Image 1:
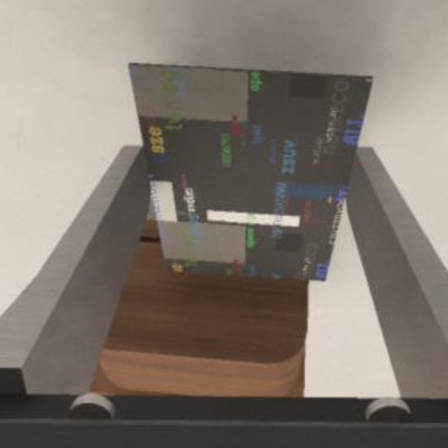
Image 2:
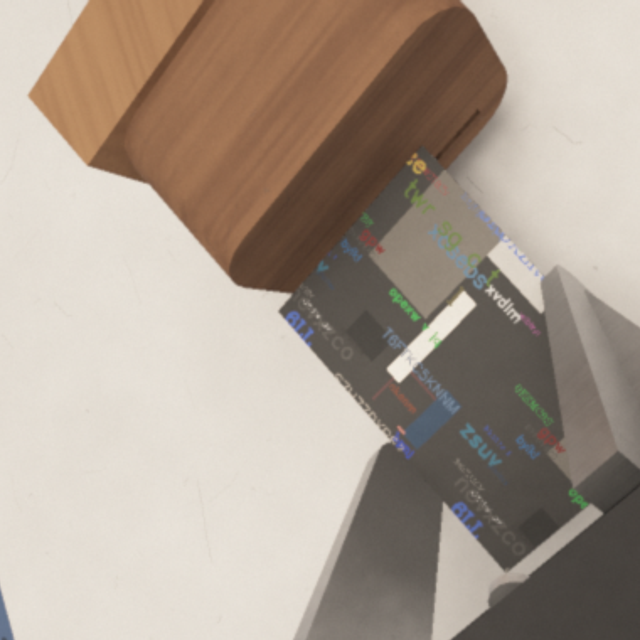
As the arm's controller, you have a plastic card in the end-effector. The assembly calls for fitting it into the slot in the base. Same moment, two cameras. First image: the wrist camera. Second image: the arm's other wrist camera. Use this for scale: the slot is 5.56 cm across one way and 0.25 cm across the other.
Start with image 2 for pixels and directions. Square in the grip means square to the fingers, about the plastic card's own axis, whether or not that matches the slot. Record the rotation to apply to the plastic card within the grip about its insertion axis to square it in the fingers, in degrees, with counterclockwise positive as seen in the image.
+4°
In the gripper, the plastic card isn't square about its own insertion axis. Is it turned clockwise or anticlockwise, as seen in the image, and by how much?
clockwise, 4°
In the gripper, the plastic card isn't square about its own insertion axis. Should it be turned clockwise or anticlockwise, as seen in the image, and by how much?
anticlockwise, 4°
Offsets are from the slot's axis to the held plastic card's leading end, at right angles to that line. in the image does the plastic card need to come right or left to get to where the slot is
right
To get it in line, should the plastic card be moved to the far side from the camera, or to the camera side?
To the far side from the camera, 8.8 mm.
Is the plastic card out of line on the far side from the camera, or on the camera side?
On the camera side, 8.8 mm.
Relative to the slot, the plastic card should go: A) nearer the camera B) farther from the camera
B
